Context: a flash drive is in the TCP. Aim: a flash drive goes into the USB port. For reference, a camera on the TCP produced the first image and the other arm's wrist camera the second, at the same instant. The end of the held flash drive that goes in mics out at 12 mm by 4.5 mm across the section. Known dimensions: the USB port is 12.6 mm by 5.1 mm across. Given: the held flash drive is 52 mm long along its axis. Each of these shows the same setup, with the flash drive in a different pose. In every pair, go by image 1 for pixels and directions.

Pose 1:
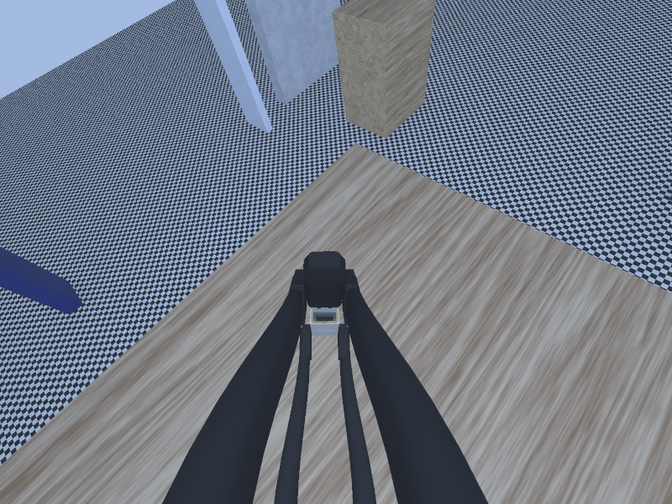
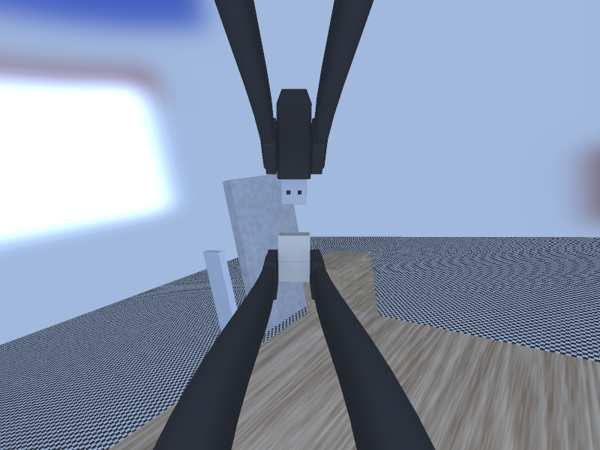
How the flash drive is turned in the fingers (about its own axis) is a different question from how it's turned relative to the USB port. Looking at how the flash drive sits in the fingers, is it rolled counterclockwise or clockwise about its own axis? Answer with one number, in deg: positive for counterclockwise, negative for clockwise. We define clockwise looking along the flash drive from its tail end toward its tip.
0
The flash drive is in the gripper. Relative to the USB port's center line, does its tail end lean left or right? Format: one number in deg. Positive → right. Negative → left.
0
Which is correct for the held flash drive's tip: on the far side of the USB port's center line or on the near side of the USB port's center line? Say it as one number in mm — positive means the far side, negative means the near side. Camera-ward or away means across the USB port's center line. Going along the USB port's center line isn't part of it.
0.0
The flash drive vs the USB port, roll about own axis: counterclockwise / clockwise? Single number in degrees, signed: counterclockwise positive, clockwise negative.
0

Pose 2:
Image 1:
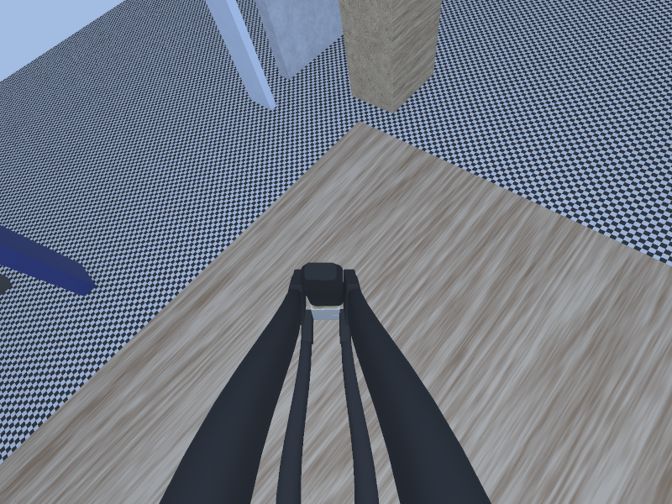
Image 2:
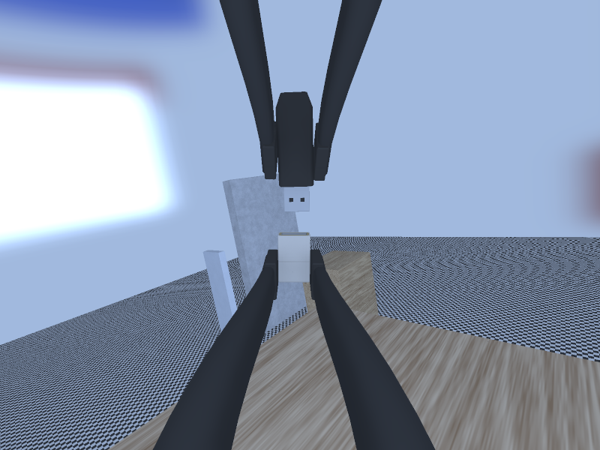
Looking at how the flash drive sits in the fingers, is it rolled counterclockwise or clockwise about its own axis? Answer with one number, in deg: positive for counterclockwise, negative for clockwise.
-2
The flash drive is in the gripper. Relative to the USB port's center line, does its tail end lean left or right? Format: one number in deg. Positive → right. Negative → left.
-2
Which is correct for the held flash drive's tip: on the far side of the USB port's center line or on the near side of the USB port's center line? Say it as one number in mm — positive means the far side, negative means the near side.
-3.5
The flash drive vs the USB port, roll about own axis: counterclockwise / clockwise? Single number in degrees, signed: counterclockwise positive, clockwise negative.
-2

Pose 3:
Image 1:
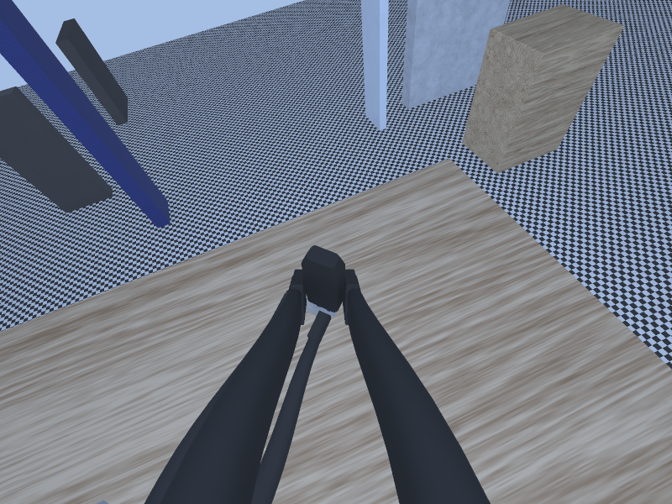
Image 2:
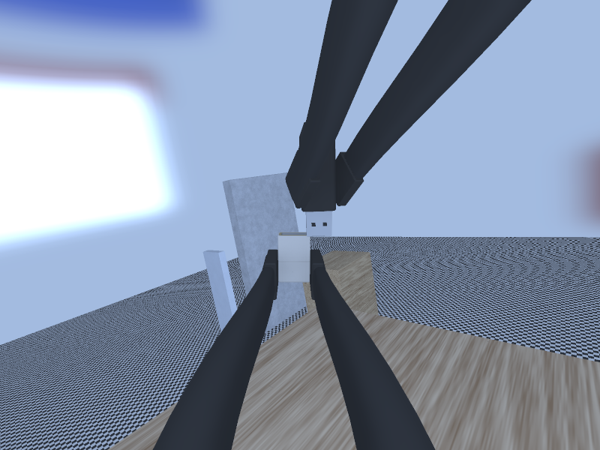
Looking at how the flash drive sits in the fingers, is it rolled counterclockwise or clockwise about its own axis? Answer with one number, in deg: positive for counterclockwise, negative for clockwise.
-26
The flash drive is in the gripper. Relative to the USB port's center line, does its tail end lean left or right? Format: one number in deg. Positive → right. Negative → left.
-1
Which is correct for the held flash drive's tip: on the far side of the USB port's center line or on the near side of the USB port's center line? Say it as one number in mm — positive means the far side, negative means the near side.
-10.6
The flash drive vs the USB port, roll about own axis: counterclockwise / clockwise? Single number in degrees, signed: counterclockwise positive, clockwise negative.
-1

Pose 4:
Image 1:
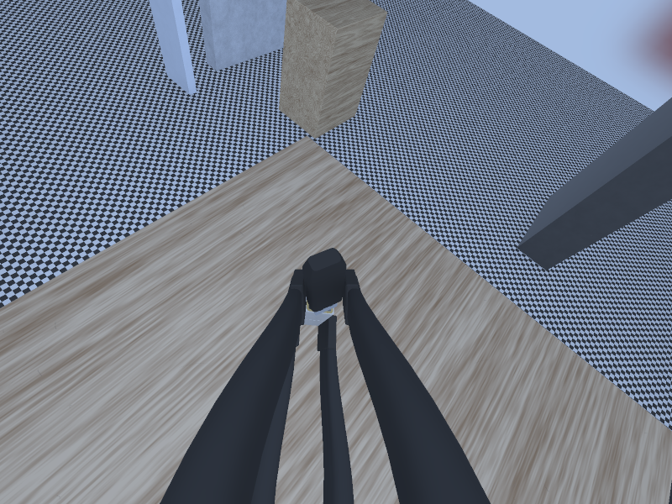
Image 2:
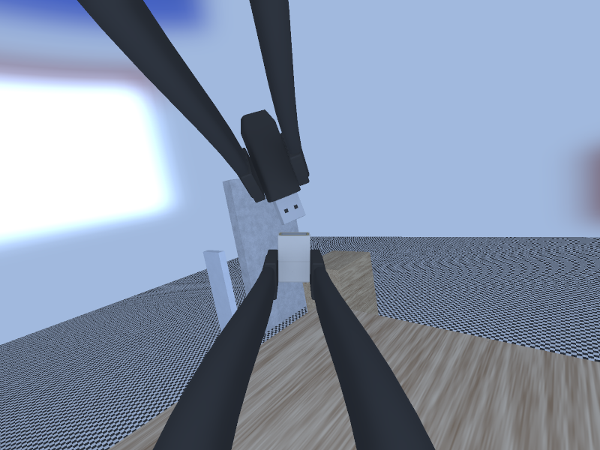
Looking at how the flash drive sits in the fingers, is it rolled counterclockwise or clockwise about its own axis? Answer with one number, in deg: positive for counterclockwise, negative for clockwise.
24
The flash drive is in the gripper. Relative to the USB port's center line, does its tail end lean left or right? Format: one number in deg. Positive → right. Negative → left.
-21
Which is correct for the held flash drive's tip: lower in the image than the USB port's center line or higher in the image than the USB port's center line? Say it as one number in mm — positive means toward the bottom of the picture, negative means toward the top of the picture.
3.4
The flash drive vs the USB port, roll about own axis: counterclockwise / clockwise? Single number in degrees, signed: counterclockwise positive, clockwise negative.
24

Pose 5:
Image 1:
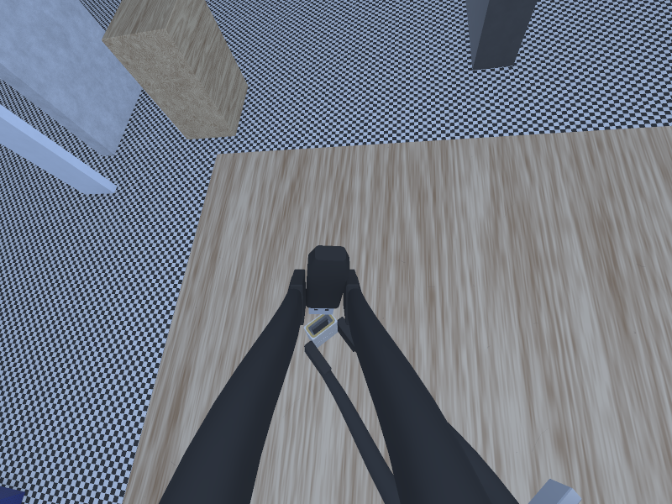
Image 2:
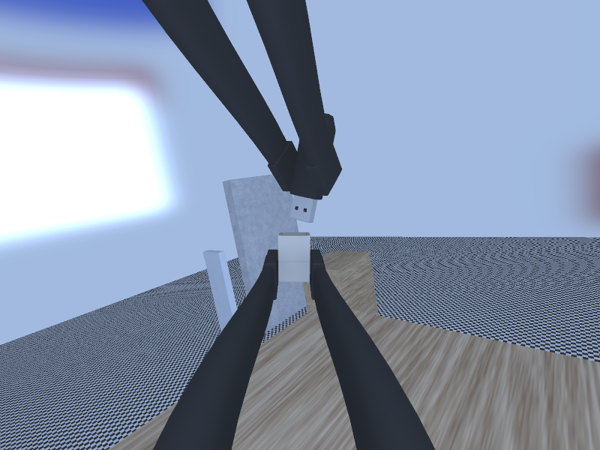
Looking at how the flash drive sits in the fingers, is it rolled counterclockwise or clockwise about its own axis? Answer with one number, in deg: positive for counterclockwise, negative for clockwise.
0
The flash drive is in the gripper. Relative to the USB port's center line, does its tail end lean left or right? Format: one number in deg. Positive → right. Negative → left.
9
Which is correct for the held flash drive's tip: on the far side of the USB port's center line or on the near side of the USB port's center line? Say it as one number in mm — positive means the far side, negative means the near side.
5.3
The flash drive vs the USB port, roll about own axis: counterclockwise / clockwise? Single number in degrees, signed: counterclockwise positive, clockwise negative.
-36
